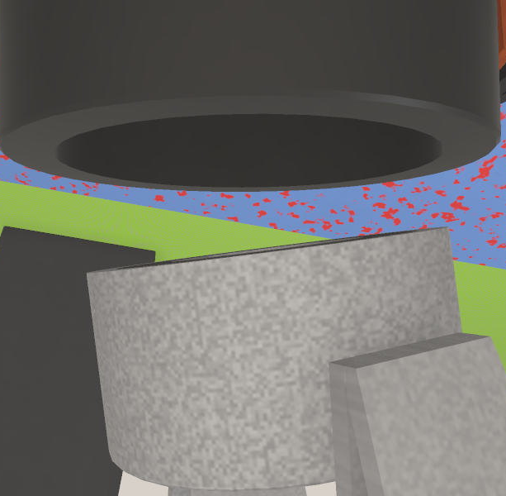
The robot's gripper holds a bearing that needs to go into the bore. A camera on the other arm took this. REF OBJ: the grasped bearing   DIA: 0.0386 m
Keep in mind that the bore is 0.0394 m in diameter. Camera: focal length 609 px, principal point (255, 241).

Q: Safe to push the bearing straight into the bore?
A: Not yet. Swing the bearing's rear end 7° to the left and 3° nearer to the camera, pivoting on its leading end. Move the bearing 2 mm to the left and 3 mm nearer to the camera. Then guide it straight in.
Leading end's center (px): (266, 249)
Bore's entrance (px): (249, 161)
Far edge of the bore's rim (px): (251, 187)
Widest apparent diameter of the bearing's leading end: 364 px
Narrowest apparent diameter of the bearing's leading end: 5 px
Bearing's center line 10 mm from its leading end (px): (278, 339)
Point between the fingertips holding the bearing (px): (290, 328)
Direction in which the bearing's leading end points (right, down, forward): [-0.13, -0.99, 0.00]
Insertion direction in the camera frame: [-0.01, -1.00, 0.05]
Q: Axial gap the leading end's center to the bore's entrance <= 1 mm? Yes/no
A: No
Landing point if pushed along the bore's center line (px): (265, 166)
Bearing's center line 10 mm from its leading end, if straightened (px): (267, 340)
